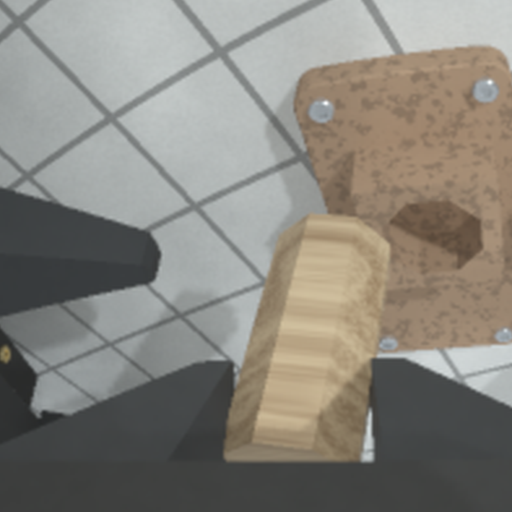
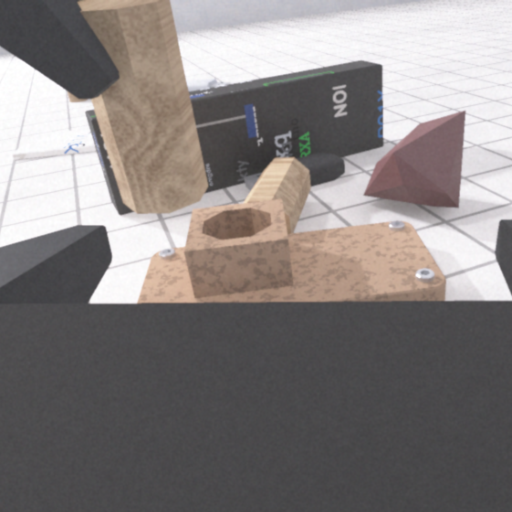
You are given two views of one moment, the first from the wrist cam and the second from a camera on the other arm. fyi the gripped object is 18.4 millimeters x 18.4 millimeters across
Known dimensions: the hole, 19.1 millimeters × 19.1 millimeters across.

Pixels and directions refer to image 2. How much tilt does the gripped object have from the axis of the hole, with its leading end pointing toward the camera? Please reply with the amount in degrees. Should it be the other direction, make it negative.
-4
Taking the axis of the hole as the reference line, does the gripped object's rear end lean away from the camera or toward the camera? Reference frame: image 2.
toward
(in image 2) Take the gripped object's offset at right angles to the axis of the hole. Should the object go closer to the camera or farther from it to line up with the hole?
Farther
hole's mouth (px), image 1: (433, 238)
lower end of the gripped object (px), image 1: (334, 255)
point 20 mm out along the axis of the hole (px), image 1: (435, 317)
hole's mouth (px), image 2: (237, 222)
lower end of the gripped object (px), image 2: (166, 194)
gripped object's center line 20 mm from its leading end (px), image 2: (144, 111)
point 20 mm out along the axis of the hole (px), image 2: (225, 153)
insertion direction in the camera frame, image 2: [0.08, 0.86, 0.51]
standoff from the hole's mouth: 16.5 mm
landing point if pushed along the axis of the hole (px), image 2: (181, 255)
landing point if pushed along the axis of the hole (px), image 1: (341, 193)
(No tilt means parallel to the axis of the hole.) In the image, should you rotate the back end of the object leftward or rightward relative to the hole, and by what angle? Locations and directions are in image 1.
Rightward, 4°
